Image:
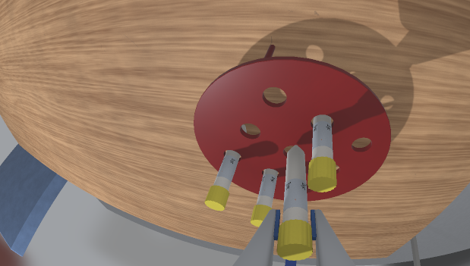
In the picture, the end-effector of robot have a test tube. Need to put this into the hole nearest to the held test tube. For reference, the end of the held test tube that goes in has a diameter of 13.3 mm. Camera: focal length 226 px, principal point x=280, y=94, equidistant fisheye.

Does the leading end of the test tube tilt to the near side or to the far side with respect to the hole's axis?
Far side
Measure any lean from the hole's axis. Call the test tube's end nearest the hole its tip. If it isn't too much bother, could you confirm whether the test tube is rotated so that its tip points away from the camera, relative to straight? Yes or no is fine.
Yes
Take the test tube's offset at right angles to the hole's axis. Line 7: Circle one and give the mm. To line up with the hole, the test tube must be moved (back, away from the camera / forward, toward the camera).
Back, away from the camera, 10.8 mm
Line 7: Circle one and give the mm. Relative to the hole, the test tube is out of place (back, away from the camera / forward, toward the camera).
Forward, toward the camera, 10.8 mm
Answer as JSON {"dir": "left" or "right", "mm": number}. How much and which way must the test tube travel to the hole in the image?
{"dir": "left", "mm": 1.7}
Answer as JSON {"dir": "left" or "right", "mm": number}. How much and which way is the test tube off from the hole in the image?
{"dir": "right", "mm": 1.7}
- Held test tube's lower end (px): x=295, y=146
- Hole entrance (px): x=293, y=152
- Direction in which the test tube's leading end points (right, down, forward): [0.06, -0.32, 0.94]
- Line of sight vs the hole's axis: 49.2 degrees
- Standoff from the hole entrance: 2.7 mm
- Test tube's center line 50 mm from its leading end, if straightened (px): x=289, y=201
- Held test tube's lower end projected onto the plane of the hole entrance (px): x=296, y=144
